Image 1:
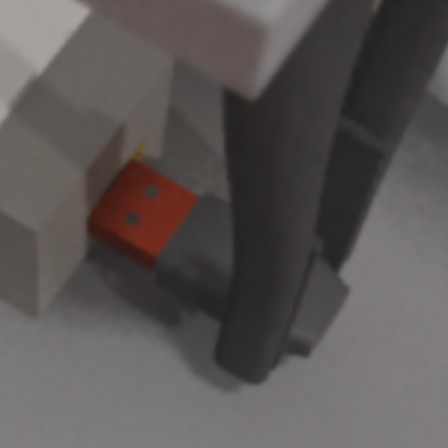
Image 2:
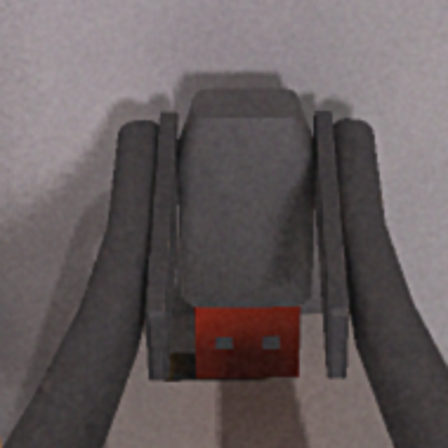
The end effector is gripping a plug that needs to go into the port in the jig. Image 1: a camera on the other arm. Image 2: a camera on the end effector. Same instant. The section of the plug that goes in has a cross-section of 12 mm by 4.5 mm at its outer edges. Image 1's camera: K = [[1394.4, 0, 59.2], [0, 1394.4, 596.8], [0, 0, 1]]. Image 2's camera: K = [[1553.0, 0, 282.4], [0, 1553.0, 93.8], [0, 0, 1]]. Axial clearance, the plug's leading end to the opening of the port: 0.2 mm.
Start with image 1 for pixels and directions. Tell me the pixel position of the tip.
(108, 195)
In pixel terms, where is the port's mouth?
(122, 176)
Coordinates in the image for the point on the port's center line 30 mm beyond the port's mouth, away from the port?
(299, 279)
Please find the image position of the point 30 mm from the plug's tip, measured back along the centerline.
(286, 299)
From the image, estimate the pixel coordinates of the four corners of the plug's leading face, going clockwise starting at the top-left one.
(132, 156), (130, 174), (85, 234), (86, 216)
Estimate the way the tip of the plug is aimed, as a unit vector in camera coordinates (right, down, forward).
[-0.83, -0.53, 0.15]
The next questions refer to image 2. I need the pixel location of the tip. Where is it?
(247, 366)
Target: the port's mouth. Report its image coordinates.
(214, 366)
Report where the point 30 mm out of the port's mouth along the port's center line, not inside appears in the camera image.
(210, 158)
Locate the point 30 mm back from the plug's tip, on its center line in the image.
(246, 157)
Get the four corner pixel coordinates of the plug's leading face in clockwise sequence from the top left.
(196, 353), (298, 352), (299, 379), (195, 380)
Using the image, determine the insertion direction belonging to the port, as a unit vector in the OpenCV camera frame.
[-0.01, 0.84, 0.55]
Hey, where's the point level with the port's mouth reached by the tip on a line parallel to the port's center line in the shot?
(247, 367)
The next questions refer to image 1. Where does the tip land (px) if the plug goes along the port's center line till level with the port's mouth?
(107, 194)
